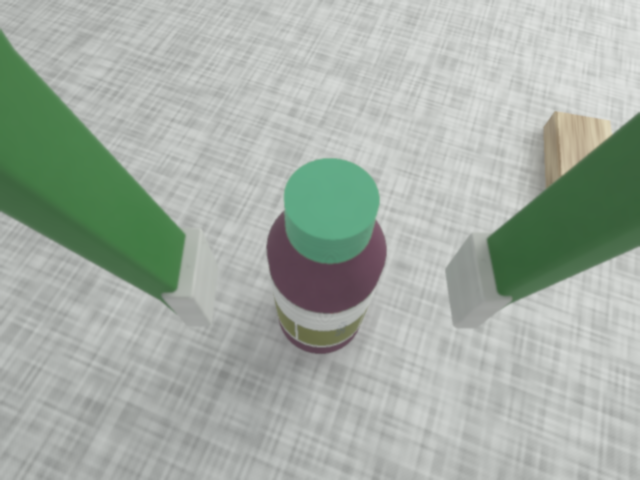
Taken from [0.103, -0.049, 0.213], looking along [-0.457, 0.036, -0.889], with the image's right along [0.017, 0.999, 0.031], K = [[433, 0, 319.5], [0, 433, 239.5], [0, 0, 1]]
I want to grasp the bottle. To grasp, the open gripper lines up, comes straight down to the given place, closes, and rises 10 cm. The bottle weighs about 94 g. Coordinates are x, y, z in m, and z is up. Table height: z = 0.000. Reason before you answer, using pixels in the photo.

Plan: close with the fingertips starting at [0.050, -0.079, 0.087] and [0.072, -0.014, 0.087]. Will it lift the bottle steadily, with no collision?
Open fingertips: [205, 273] and [423, 341]
Their height above the table: 0.087 m
Way in: clear.
Between the pads: nothing. They close 0.004 m to the side of it.
Answer: No.
